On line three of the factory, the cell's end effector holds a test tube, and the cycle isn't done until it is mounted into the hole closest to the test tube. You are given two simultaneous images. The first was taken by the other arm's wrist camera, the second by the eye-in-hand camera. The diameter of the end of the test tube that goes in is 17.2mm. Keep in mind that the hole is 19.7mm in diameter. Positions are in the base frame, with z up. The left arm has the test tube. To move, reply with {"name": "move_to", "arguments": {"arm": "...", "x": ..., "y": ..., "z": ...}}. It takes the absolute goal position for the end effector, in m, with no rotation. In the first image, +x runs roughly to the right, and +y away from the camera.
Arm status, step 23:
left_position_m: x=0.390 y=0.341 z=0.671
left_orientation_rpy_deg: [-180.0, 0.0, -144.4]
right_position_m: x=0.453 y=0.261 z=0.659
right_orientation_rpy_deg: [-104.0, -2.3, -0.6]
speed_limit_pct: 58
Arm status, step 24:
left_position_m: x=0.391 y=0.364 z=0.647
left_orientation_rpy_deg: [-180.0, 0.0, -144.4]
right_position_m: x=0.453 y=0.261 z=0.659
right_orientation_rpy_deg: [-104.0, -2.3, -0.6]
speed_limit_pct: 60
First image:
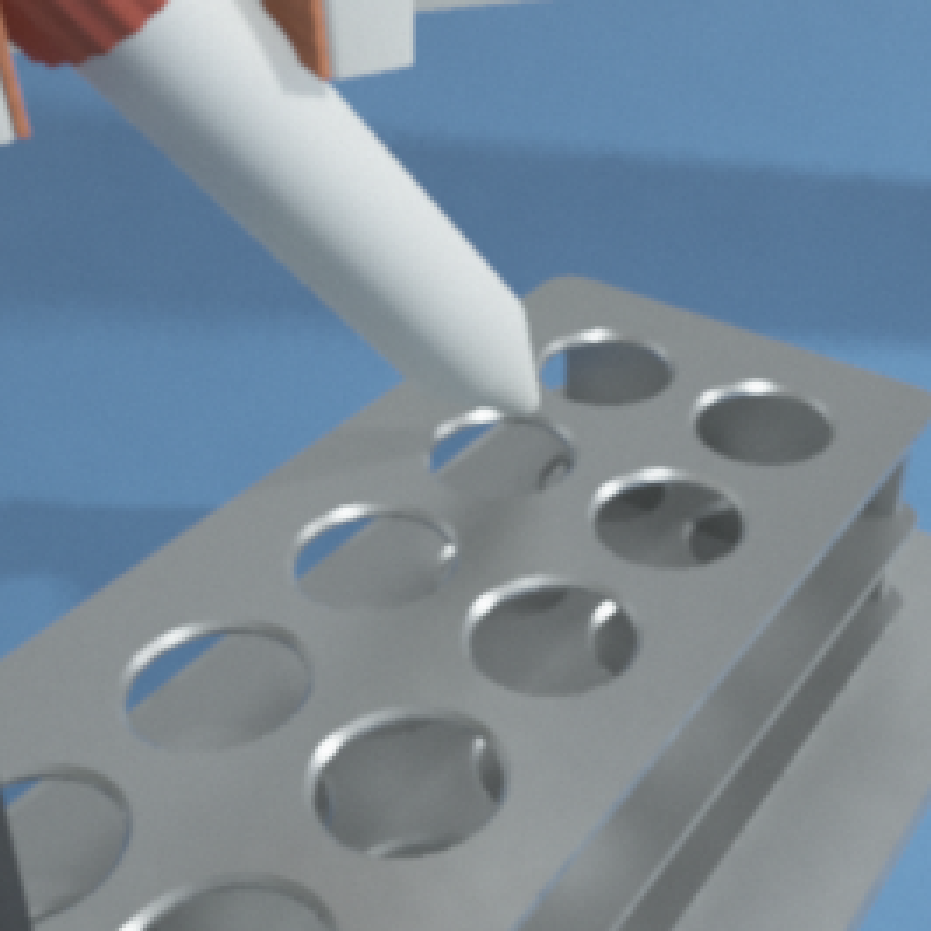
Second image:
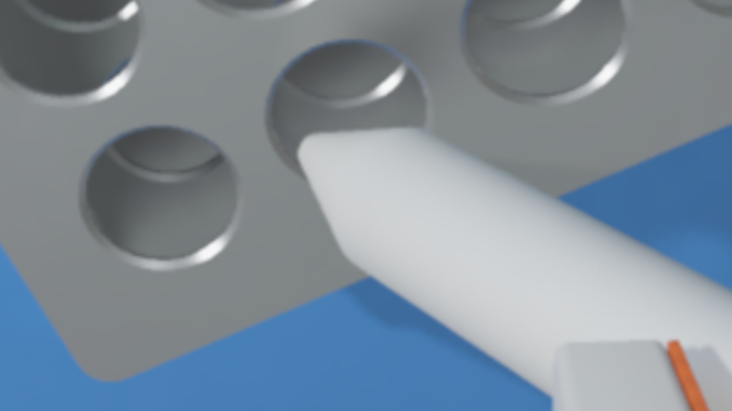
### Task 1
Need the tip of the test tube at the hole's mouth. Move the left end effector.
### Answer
{"name": "move_to", "arguments": {"arm": "left", "x": 0.388, "y": 0.360, "z": 0.642}}
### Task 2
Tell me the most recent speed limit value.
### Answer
60%
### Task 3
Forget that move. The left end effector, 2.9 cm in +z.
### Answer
{"name": "move_to", "arguments": {"arm": "left", "x": 0.391, "y": 0.364, "z": 0.676}}
